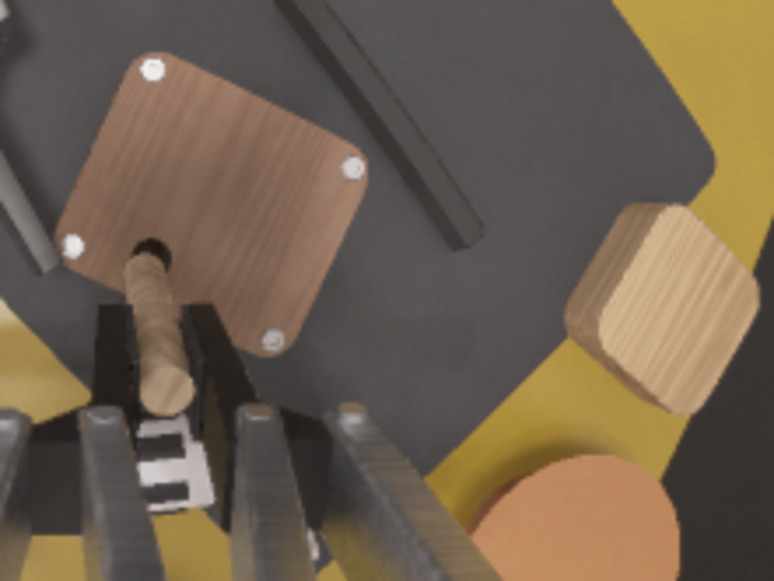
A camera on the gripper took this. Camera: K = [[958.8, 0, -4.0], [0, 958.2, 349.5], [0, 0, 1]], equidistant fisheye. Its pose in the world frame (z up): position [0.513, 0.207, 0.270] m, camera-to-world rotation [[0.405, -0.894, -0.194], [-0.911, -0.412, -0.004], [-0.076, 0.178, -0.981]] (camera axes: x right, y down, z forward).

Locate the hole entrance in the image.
(151, 258)
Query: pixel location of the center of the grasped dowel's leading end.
(144, 273)
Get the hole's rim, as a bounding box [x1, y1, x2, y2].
[130, 238, 171, 279]
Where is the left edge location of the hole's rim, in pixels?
(130, 258)
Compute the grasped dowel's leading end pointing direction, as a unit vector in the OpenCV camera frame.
[0.08, -0.39, 0.92]
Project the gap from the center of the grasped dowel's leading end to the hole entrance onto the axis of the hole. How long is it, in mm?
Can't tell exactly when looking along the axis: about 0 to 13 mm. A look from the side would help.
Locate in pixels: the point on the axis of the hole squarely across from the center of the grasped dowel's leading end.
(152, 259)
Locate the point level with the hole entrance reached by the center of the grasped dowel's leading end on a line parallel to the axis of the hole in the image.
(144, 272)
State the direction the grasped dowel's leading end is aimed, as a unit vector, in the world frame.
[0.21, 0.08, -0.98]
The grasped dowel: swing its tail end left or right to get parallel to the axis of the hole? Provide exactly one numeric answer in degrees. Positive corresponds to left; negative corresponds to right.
-1
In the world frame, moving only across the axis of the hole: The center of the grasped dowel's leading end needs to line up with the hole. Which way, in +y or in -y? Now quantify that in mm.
-y, 0.2 mm
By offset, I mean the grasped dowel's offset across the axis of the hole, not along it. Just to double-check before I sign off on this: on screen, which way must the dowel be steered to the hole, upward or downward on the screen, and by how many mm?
Upward, 3.4 mm
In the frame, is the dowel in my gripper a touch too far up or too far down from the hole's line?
down
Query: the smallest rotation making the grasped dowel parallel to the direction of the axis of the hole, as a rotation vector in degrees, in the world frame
[-5, 12, 0]
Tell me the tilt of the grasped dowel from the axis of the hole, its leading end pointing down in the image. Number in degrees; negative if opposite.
-13
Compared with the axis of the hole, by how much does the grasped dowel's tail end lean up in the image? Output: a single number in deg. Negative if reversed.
-13
